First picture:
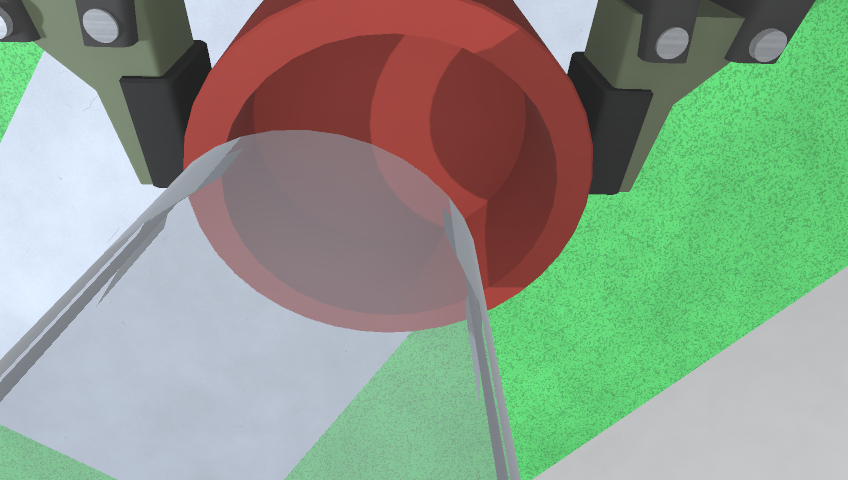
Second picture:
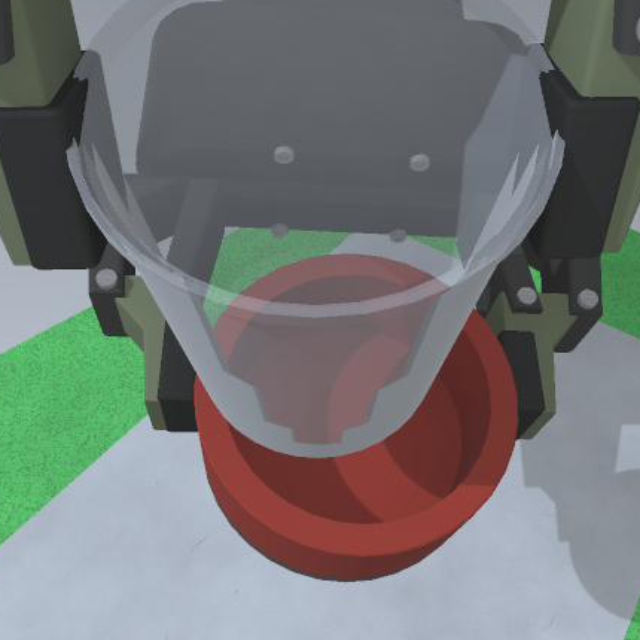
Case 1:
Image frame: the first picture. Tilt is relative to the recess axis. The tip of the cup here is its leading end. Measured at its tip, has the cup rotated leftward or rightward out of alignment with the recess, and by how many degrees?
Rightward, 5°
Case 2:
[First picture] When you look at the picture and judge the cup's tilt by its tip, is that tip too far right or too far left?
The tip is too far right.
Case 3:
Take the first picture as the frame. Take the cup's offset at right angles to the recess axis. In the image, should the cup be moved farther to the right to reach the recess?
Yes
